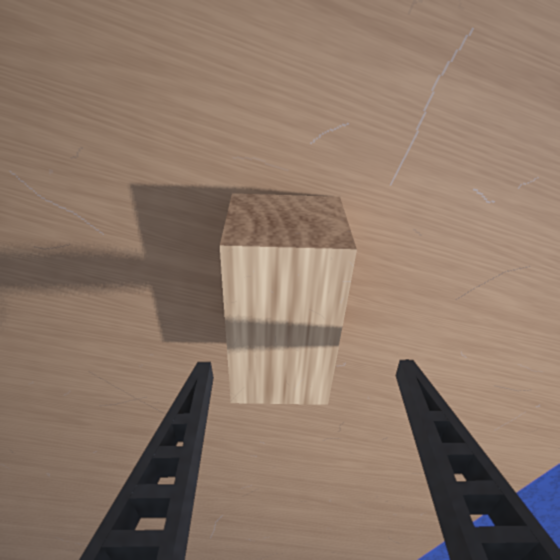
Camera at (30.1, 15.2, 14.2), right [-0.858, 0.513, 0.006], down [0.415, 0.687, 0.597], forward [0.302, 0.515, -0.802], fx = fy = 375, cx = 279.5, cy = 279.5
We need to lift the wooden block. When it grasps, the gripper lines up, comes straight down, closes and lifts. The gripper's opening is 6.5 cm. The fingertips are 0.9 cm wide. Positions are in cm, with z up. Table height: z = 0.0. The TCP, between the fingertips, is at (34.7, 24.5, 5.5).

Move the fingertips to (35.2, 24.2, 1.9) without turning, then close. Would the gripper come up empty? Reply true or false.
false

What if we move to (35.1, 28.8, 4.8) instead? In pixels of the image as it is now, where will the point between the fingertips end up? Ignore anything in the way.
(342, 416)

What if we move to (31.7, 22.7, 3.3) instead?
(350, 260)

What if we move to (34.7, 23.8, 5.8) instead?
(294, 362)

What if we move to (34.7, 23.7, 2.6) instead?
(290, 300)

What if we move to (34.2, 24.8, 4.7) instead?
(318, 351)

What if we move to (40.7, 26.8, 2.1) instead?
(217, 382)

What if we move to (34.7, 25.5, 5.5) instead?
(317, 383)
